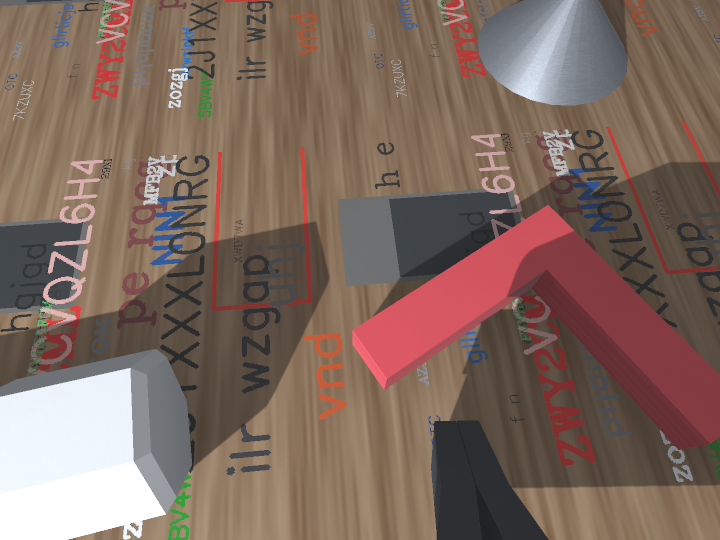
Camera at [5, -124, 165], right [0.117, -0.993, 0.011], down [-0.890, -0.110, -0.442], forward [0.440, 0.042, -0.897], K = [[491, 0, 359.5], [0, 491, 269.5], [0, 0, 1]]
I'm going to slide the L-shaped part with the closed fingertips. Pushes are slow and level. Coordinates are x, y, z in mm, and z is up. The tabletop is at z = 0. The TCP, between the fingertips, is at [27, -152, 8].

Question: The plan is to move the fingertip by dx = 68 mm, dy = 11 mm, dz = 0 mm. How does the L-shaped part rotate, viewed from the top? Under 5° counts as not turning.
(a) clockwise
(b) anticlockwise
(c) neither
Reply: a
